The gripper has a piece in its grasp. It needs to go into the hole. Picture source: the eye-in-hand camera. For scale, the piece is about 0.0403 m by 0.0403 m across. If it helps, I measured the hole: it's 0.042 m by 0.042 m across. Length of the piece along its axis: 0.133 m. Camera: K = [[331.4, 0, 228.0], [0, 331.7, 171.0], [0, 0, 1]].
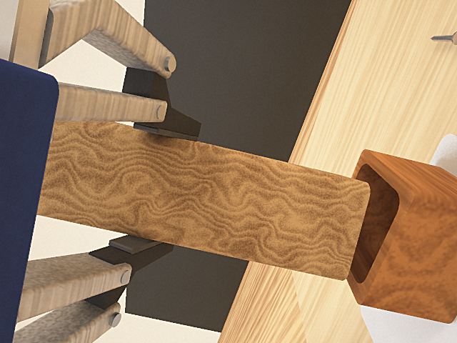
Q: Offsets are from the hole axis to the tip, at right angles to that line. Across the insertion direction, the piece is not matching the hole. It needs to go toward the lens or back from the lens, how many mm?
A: Toward the lens, 1.5 mm.
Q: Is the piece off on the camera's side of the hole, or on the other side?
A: the other side
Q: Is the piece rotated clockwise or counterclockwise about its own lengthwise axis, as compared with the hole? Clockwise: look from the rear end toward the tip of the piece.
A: Counterclockwise
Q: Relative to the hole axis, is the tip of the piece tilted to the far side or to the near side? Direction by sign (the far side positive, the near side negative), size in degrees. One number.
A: 0
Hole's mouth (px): [361, 219]
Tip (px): [339, 222]
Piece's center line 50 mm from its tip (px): [228, 197]
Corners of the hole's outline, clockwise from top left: [363, 159], [404, 198], [360, 290], [333, 234]
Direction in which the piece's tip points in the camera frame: [0.97, 0.22, 0.06]
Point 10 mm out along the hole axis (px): [340, 214]
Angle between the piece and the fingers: 68 degrees
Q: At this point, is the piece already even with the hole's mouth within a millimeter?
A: No
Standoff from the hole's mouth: 8.9 mm
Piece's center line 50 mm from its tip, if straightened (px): [228, 197]
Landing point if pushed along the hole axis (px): [358, 226]
